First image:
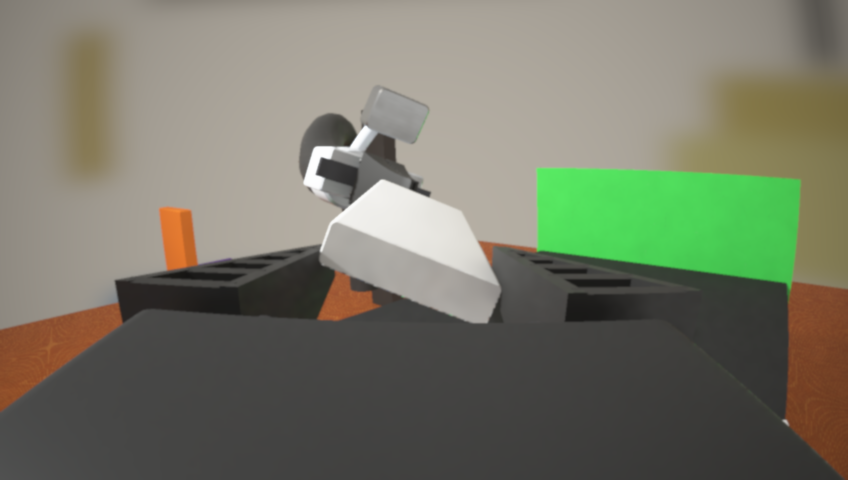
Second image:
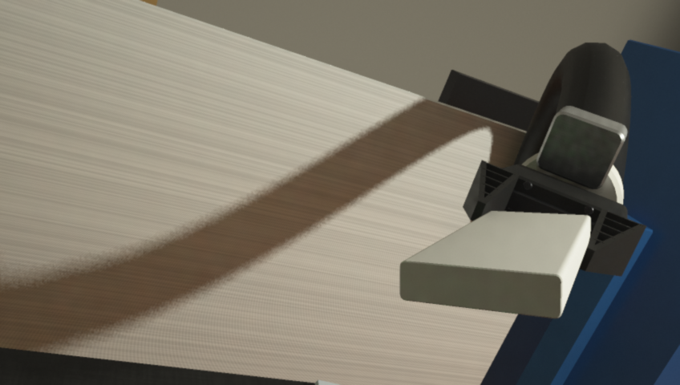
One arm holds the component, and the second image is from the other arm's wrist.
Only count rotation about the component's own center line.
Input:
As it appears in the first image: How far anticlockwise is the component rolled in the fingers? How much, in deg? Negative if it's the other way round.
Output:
-21

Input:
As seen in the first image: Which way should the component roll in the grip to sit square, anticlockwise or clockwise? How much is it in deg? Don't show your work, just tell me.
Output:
anticlockwise, 21 degrees

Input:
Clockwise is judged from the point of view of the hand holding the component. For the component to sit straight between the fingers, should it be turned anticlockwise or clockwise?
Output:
anticlockwise

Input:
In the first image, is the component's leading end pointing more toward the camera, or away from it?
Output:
away

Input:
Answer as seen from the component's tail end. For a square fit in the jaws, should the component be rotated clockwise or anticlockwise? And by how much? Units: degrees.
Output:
anticlockwise, 21 degrees
